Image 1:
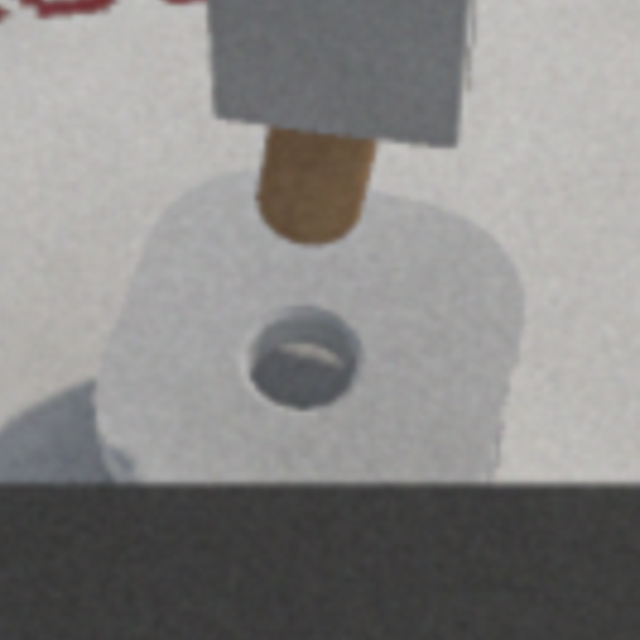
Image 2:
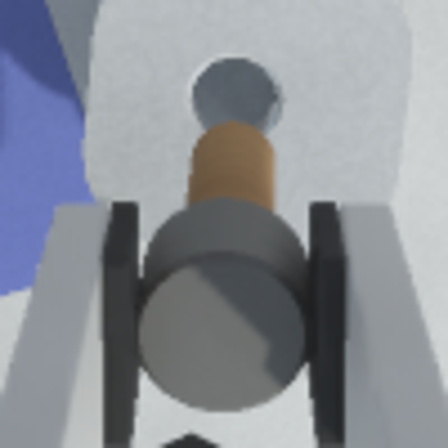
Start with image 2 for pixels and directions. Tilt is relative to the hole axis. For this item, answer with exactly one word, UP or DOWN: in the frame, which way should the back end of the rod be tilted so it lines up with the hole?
UP
